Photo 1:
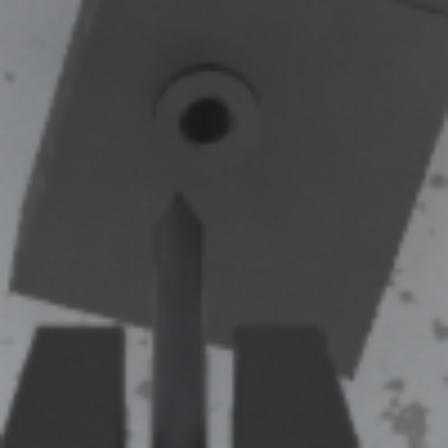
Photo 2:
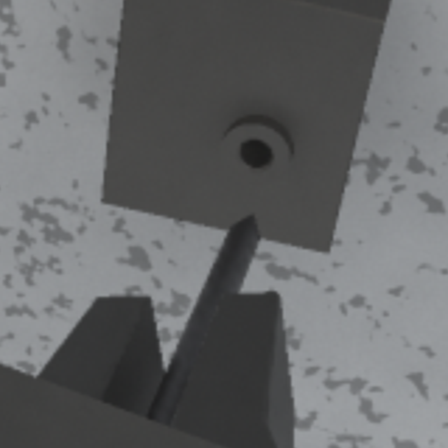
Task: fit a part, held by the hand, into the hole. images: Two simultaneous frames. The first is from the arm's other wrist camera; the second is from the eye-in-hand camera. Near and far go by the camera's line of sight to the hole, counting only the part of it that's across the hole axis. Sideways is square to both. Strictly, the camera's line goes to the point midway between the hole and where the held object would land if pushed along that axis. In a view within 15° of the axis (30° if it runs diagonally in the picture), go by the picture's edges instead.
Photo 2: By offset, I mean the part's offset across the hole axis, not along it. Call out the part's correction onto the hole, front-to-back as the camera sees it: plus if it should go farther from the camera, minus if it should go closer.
+1.7 mm

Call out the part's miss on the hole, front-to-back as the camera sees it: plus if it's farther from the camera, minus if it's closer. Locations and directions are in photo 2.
-1.7 mm
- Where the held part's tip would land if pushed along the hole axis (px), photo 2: (275, 149)
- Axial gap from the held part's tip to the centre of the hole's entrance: 14.5 mm

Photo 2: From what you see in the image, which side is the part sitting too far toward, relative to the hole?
The right

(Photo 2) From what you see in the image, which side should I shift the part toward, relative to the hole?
The left
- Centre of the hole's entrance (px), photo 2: (255, 155)
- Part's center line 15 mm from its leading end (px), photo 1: (179, 306)
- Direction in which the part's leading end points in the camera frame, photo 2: [0.00, -0.52, 0.85]
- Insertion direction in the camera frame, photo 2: [0.02, -0.63, 0.77]
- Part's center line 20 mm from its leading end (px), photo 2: (214, 306)
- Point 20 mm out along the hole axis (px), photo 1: (218, 214)
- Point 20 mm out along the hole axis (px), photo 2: (219, 251)
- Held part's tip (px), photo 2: (252, 216)

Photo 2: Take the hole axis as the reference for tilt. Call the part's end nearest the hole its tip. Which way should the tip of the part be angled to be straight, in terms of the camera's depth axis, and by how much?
Toward the camera, 7.6°

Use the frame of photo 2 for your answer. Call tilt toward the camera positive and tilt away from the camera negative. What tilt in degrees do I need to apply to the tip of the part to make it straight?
+7.6°
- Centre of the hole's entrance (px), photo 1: (208, 123)
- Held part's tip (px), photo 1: (179, 196)
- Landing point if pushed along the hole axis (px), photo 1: (175, 131)

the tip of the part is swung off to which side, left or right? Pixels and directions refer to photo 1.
right

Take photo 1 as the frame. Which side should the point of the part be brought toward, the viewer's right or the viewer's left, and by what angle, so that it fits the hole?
The viewer's left, 1.9°
